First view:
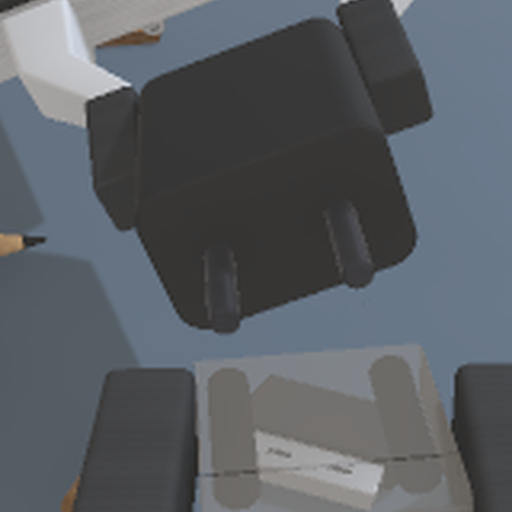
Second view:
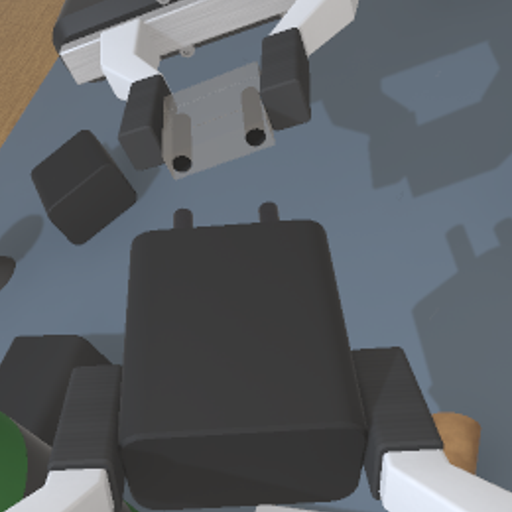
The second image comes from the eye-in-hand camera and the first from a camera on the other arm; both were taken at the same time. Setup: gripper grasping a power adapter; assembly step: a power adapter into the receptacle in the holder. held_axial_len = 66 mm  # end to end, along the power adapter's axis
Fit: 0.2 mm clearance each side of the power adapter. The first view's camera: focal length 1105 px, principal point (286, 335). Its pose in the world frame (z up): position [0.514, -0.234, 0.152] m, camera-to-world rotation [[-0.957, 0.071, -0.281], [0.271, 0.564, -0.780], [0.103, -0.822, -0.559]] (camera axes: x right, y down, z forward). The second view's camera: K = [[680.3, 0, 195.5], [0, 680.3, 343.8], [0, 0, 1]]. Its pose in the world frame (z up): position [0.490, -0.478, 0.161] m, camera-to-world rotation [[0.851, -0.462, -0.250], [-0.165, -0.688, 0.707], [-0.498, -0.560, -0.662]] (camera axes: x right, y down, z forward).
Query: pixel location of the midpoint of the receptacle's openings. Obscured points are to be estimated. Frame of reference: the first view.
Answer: (308, 378)
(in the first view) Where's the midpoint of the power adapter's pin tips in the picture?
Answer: (291, 300)
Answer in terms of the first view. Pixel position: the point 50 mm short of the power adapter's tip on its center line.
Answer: (262, 145)
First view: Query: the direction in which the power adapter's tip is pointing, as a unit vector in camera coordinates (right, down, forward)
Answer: [0.10, 0.56, -0.83]
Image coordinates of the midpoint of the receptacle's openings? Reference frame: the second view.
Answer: (218, 151)
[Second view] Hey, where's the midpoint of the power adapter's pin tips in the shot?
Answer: (225, 211)
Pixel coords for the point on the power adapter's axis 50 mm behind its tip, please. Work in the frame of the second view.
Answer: (237, 392)
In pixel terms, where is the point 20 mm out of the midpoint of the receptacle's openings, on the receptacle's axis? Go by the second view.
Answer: (221, 203)
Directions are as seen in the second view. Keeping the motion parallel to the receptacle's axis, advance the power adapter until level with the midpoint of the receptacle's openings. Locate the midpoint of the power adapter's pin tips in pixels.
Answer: (221, 157)
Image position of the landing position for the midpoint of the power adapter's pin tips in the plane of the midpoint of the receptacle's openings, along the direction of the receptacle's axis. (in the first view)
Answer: (308, 391)
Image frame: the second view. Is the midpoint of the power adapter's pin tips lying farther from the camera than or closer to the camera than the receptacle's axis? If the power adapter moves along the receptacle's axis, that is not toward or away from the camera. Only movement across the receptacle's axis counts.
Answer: farther
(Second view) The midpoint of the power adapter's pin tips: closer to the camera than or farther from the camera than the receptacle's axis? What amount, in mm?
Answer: farther, 1.9 mm
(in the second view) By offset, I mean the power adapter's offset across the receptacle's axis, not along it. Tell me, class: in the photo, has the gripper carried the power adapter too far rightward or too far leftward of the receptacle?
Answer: It has carried it too far rightward.
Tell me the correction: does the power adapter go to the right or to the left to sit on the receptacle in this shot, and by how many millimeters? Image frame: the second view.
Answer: To the left, 0.7 millimeters
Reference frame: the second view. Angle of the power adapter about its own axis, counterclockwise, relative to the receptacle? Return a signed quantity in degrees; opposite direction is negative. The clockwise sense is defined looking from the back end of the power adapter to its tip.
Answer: -18
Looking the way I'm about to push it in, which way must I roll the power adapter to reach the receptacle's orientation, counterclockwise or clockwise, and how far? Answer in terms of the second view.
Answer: Counterclockwise, 18°.
